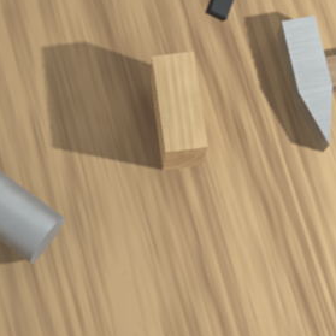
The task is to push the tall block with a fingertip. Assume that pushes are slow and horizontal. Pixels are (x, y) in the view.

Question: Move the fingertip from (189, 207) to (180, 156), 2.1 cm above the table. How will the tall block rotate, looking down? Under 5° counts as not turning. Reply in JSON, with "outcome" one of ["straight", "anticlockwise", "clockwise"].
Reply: {"outcome": "straight"}
